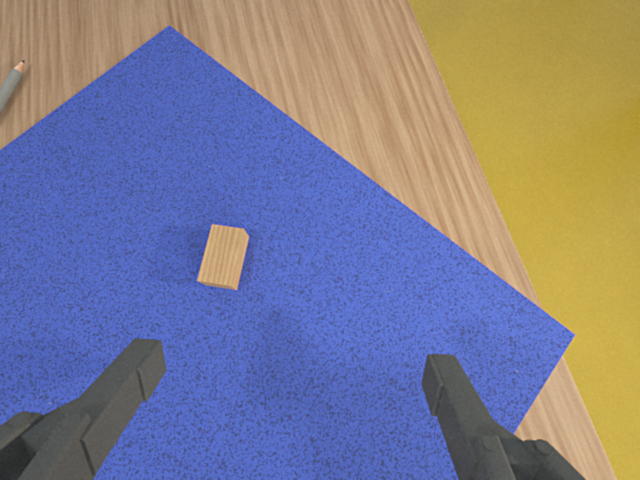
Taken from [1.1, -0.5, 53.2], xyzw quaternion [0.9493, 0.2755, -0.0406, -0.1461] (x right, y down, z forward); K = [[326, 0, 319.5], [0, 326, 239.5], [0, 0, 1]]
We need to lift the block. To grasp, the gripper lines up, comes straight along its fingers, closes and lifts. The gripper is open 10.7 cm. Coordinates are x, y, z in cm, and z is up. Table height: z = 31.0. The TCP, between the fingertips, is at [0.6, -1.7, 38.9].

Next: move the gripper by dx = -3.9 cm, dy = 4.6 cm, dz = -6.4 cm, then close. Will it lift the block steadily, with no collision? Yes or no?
No

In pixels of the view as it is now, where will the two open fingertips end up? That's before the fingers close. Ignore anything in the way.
[209, 254] and [372, 262]

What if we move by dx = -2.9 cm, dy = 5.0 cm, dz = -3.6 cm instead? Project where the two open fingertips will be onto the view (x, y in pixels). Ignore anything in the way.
[211, 245] and [399, 254]

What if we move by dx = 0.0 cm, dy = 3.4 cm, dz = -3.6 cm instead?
[235, 296] and [432, 306]
